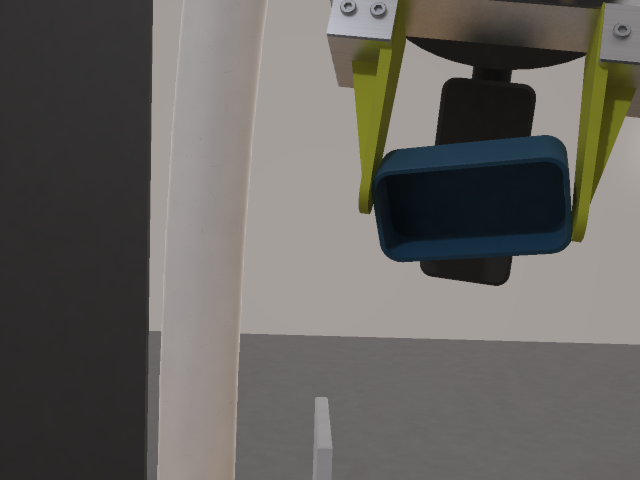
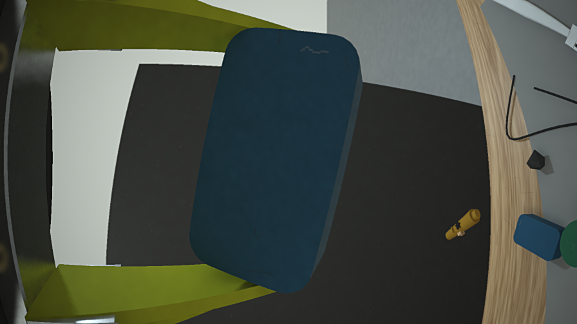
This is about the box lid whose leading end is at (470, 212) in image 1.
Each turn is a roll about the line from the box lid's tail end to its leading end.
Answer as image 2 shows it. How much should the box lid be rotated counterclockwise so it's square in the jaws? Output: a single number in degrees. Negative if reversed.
13
